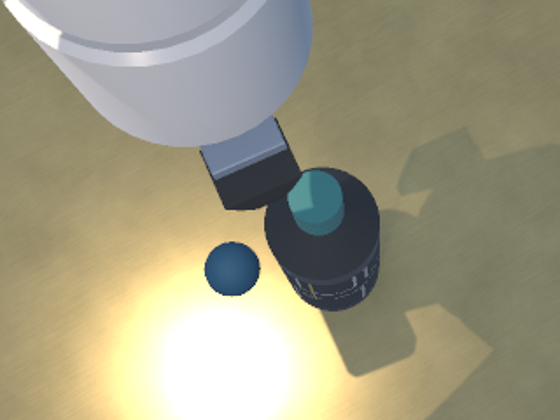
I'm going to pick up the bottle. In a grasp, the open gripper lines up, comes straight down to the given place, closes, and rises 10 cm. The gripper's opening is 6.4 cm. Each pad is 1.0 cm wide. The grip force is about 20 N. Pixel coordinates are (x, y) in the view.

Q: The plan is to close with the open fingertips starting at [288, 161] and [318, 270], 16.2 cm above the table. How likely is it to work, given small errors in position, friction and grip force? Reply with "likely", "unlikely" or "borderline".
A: likely
